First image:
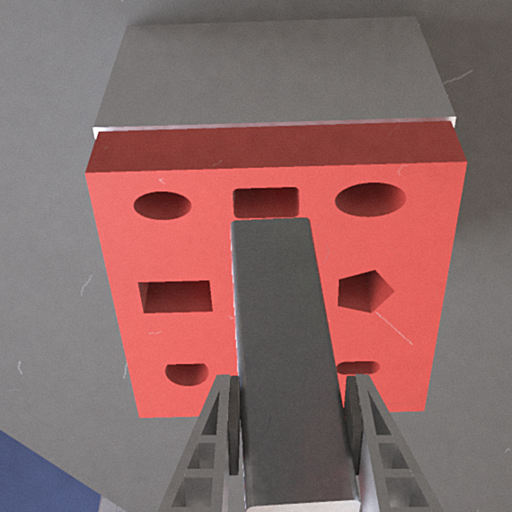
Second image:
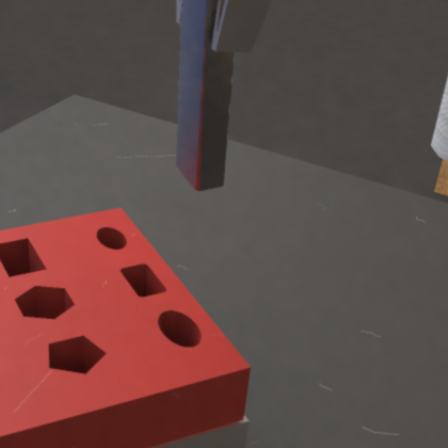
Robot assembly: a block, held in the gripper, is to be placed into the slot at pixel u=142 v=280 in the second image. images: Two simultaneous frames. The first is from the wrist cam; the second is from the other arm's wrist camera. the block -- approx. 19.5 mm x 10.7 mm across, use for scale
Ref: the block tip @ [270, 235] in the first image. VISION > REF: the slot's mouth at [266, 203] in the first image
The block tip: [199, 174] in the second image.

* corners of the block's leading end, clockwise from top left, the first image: [229, 220], [310, 216], [308, 249], [231, 252]
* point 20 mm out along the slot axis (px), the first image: [266, 244]
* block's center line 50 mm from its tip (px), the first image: [289, 402]
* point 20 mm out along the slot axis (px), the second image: [144, 234]
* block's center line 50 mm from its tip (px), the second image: [207, 36]
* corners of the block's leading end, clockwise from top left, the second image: [174, 164], [201, 158], [225, 185], [196, 192]
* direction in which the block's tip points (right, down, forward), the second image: [-0.01, 0.75, 0.66]
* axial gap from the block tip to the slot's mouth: 40.6 mm
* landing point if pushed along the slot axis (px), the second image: [192, 270]
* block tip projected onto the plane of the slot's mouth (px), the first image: [268, 146]

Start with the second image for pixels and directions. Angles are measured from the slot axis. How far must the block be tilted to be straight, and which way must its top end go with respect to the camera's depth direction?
4.5 degrees, top end away from the camera

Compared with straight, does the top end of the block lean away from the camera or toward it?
toward

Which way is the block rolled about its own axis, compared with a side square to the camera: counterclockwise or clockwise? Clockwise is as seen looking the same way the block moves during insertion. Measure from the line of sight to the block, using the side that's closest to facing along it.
counterclockwise

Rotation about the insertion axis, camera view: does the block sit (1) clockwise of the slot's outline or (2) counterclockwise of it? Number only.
1

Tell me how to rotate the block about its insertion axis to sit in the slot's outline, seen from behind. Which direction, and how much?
Counterclockwise, 1.9 degrees

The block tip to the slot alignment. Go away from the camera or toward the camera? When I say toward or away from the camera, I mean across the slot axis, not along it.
toward

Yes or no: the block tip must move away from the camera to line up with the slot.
no

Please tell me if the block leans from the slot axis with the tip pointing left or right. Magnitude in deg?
right, 1.0°

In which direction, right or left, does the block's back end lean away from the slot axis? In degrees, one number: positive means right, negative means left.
-1.0

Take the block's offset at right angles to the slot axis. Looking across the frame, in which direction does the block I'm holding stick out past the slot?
To the right.

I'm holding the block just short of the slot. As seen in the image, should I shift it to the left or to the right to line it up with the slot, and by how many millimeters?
To the left, 18.4 mm

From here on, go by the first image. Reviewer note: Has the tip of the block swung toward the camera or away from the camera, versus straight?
The tip has swung 2.8° toward the camera.

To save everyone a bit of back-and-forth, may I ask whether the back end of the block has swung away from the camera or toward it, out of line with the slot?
Away

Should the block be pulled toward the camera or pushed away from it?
pushed

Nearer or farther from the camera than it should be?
nearer
